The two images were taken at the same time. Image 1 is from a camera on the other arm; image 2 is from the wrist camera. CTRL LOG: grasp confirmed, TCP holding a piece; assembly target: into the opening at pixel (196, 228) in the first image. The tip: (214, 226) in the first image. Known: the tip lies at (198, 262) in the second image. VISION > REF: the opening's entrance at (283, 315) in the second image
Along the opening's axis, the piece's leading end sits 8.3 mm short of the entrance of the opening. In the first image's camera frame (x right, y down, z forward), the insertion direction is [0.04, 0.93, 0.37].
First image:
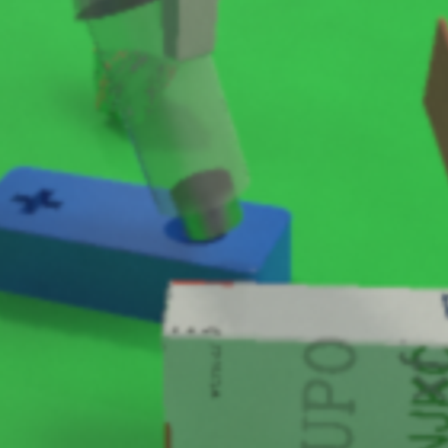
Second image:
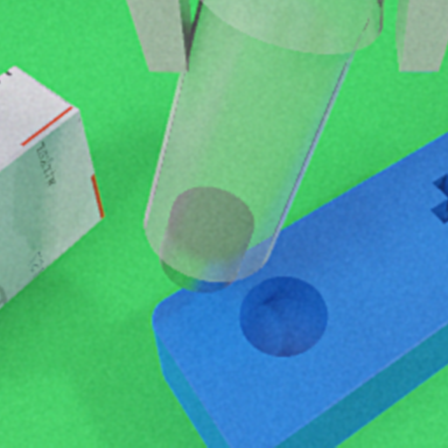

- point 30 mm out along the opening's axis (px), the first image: (194, 106)
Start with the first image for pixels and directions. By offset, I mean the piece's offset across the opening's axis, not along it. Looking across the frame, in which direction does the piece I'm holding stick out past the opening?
To the right.
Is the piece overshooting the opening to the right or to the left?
right
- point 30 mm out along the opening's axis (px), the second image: (281, 204)
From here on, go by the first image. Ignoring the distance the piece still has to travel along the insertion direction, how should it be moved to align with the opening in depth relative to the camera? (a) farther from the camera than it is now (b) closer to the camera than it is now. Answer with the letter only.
a
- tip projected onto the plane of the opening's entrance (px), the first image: (215, 260)
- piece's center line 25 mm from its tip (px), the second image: (237, 146)
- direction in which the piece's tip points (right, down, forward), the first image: [0.33, 0.92, 0.20]
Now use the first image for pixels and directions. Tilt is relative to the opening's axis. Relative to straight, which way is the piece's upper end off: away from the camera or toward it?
Its upper end is off away from the camera.
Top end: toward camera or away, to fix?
toward
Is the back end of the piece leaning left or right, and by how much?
Left, 17.6°
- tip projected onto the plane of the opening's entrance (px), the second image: (202, 289)
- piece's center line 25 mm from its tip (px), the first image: (177, 118)
